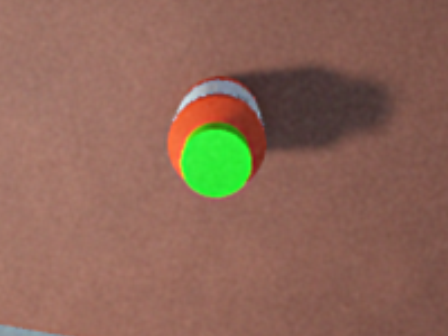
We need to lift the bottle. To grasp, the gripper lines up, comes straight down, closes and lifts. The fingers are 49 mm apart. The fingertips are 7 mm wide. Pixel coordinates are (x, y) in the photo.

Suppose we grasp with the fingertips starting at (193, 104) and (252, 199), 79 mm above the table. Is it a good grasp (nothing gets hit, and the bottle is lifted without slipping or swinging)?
Yes.
